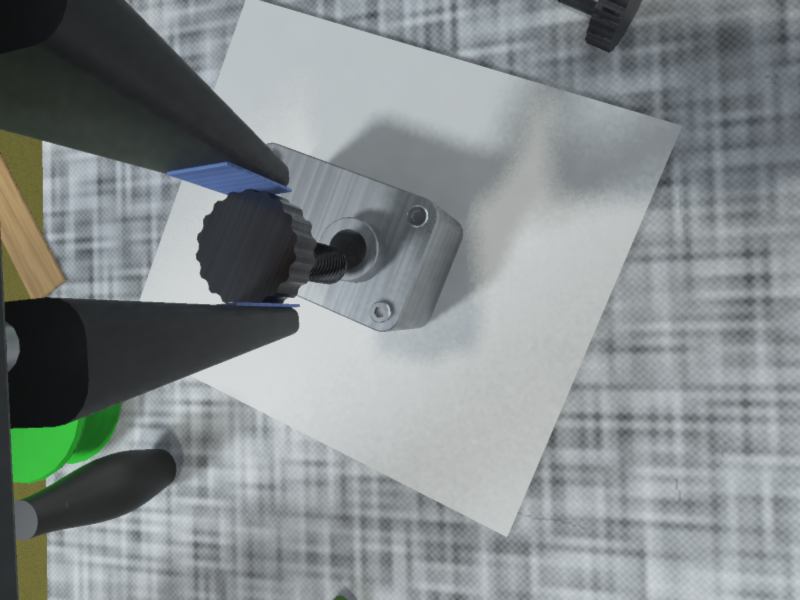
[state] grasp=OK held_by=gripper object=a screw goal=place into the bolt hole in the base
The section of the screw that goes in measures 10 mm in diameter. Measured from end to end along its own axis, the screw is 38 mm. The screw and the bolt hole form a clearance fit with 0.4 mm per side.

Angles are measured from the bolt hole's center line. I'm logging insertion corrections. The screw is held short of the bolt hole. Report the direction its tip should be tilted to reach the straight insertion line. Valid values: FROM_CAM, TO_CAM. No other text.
FROM_CAM

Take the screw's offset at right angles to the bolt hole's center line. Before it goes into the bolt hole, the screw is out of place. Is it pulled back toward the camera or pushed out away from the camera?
Pushed out

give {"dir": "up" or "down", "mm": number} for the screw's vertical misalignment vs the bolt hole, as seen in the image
{"dir": "down", "mm": 5.2}

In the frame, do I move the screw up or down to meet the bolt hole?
up

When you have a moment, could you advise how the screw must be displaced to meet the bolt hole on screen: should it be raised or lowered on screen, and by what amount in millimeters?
Raised, 5.2 mm
